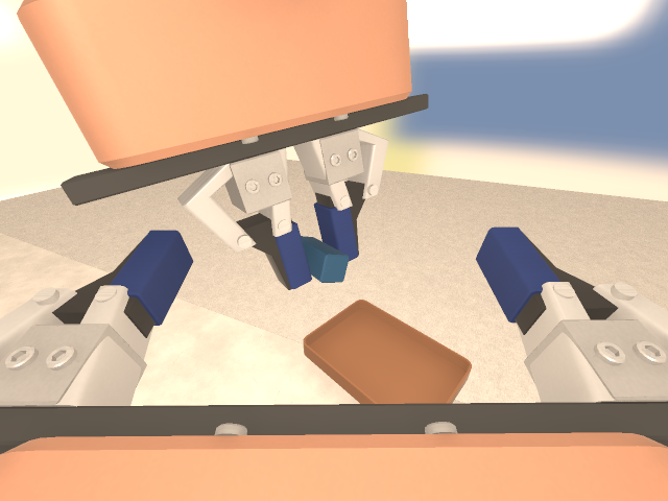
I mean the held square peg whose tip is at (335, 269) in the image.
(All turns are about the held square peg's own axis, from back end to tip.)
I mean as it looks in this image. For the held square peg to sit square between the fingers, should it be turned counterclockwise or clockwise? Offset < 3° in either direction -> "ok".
Counterclockwise
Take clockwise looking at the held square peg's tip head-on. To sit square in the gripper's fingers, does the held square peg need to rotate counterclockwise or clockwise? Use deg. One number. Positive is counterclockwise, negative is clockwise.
28
